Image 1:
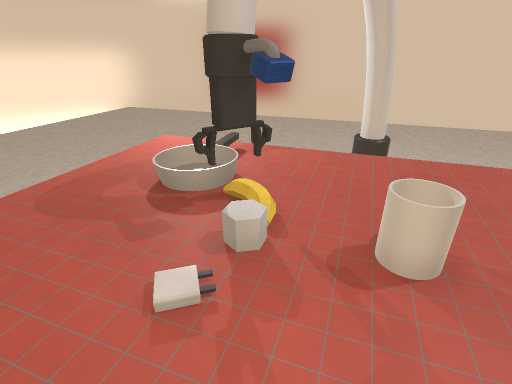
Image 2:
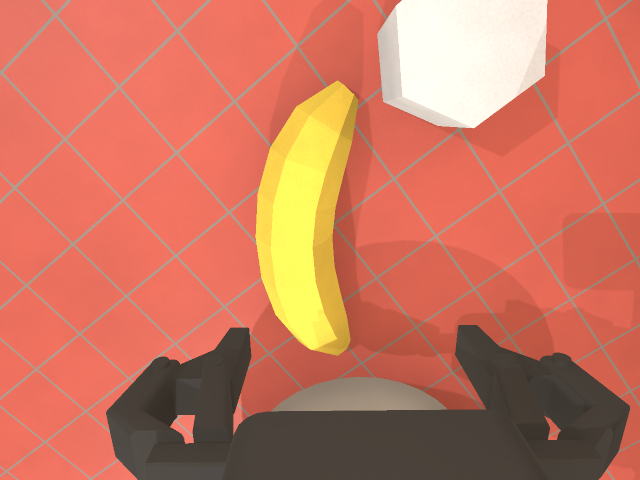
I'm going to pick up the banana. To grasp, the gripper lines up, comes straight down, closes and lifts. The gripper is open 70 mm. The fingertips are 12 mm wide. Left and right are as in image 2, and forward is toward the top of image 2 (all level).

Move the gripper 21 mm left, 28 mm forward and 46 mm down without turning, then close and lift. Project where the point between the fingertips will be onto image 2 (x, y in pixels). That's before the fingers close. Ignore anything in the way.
(297, 227)

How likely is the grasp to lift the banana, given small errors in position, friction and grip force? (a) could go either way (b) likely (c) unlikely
a
